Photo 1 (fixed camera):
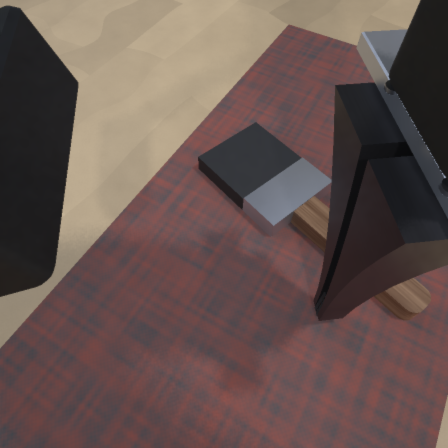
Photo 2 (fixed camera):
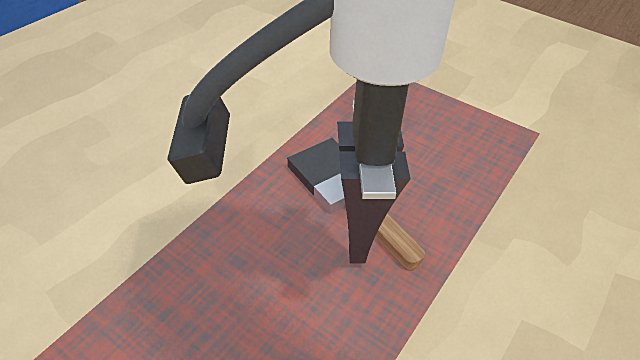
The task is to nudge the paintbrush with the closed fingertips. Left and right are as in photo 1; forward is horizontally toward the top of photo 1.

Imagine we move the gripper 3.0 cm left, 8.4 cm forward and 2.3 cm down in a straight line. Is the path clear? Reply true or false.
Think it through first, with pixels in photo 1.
Path of the gripper's tip: (327, 310) to (258, 206)
Height above the table: 0.5 cm to -1.7 cm
After 2.2 cm, a finger hits the table at (296, 279).
Answer: false
